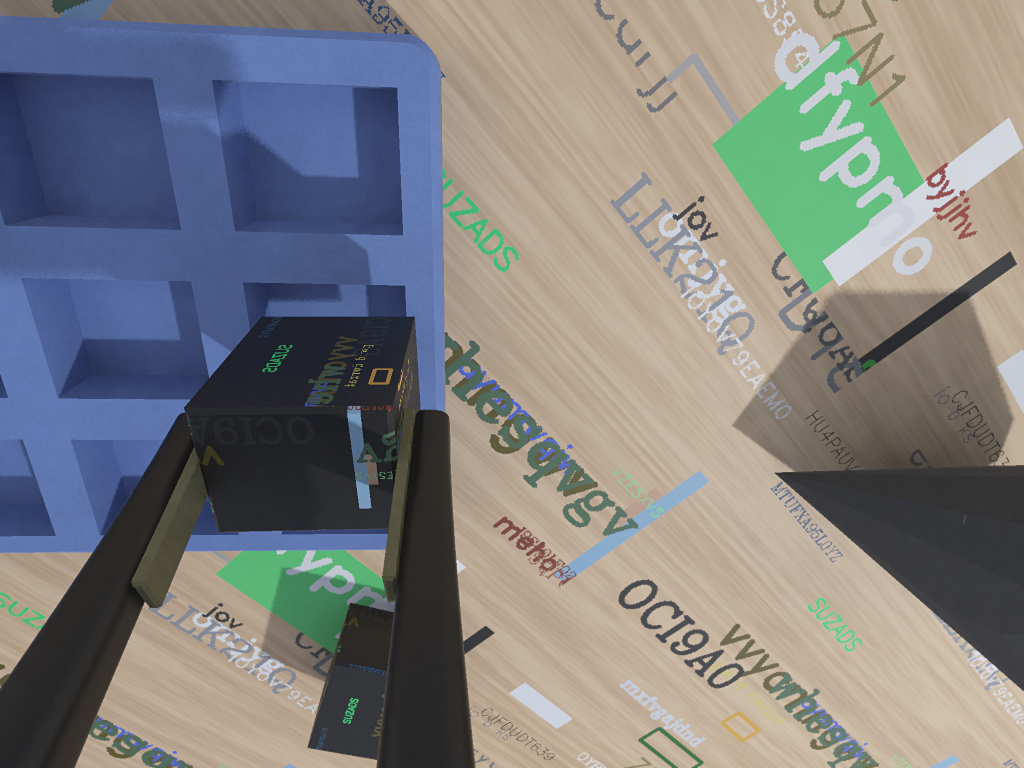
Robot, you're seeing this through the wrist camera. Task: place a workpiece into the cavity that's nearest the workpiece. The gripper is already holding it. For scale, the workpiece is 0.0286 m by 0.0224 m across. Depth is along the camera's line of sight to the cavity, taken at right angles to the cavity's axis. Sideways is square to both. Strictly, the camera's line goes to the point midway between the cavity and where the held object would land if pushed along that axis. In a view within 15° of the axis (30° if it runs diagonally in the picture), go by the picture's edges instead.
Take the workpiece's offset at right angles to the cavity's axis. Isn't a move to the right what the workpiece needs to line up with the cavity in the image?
No
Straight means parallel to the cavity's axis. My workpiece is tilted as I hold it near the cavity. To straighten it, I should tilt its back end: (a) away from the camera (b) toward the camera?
b
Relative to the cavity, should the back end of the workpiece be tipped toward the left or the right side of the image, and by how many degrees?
Toward the left side, 1.9 degrees
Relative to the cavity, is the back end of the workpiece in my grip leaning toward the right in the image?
Yes
